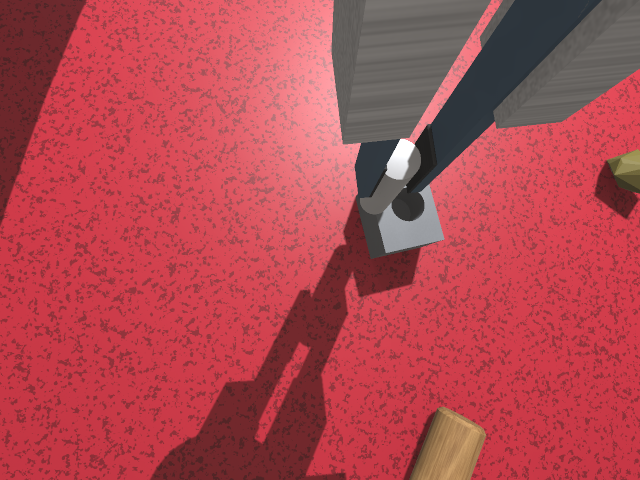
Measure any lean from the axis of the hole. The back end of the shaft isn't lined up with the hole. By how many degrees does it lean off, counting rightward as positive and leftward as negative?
-6°
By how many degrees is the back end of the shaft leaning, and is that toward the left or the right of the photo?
6°, toward the left.
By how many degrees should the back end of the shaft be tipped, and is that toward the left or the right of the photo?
6°, toward the right.
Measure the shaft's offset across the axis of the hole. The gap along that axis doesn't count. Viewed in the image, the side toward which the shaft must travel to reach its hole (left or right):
Right
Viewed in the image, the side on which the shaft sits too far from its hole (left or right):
Left
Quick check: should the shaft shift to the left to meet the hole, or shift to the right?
It should shift to the right.
